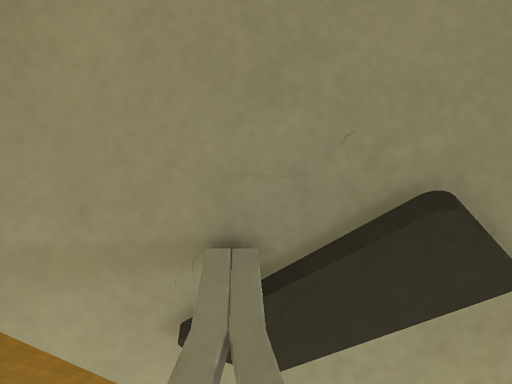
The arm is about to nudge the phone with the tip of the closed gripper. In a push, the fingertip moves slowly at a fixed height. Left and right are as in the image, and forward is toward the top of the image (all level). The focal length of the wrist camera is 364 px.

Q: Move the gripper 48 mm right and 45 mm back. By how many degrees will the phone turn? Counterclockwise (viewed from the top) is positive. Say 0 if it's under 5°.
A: 0

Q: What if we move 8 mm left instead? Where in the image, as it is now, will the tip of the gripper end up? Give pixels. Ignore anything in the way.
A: (210, 261)
